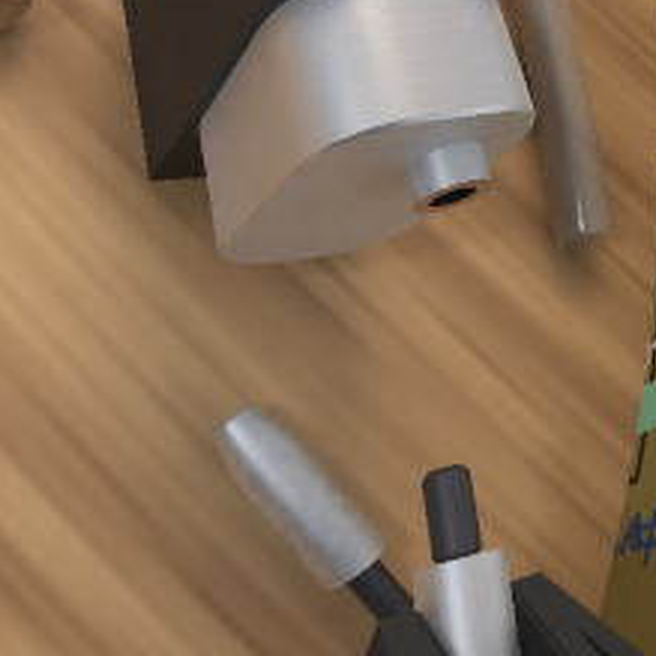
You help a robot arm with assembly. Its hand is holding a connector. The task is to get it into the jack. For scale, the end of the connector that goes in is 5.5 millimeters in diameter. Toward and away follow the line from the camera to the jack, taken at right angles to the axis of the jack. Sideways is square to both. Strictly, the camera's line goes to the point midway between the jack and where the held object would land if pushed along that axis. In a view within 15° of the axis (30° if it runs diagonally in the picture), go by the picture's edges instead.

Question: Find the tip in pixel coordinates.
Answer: [444, 469]
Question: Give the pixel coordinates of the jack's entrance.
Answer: [452, 196]
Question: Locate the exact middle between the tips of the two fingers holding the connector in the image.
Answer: [452, 621]
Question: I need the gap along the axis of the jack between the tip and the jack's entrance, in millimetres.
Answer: 30
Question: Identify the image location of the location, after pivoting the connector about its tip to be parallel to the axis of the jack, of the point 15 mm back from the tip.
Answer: [461, 595]
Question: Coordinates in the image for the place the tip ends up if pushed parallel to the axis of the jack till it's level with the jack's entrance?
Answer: [397, 225]
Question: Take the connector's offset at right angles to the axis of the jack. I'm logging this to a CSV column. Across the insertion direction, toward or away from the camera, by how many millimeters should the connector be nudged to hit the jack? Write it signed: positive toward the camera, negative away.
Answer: 5
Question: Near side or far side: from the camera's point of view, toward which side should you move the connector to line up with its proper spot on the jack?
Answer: Near side
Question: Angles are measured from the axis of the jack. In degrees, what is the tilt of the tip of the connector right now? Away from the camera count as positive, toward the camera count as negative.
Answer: +7°
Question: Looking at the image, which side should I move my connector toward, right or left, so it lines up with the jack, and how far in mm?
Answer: Right, 7 mm
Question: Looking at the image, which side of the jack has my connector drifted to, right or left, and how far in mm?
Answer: Left, 7 mm
